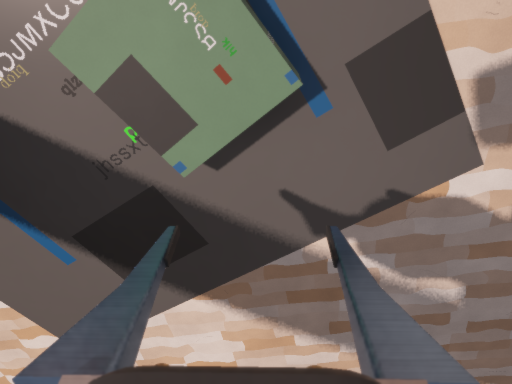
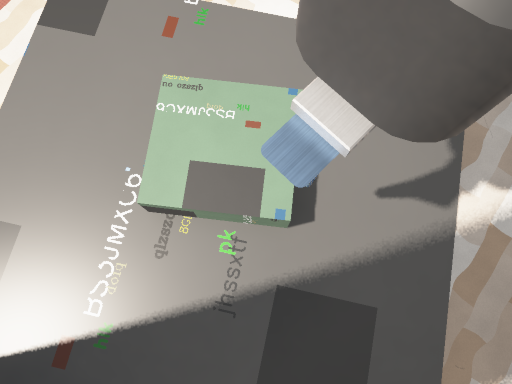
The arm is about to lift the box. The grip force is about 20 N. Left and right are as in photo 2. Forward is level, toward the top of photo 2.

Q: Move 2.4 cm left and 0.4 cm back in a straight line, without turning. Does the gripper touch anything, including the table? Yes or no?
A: No
